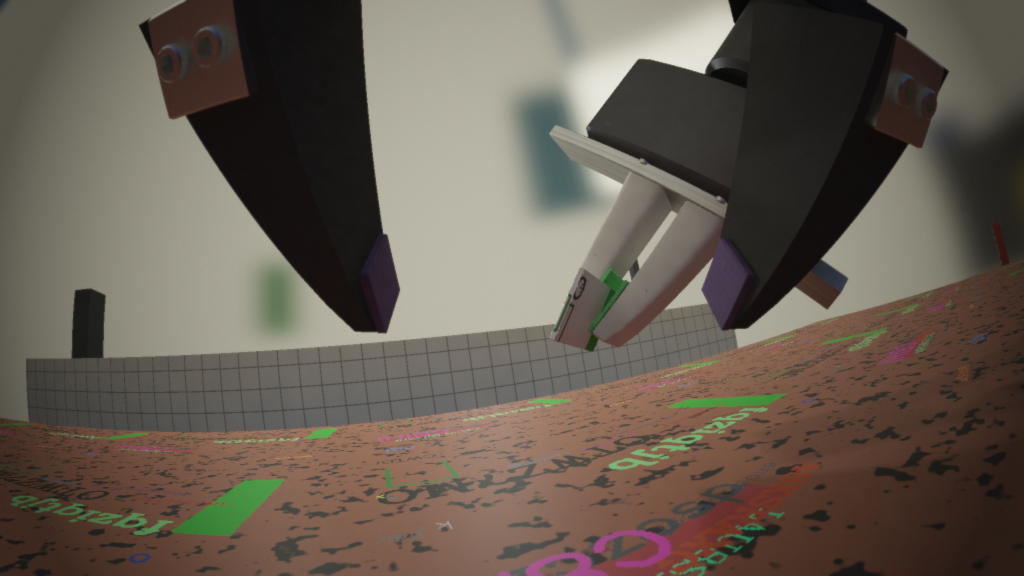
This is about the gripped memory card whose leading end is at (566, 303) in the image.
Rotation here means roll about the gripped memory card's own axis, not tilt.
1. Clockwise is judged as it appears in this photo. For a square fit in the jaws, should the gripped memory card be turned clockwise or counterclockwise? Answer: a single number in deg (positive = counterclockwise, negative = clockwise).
-15
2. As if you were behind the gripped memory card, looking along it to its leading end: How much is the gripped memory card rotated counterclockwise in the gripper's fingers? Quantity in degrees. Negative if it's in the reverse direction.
-15
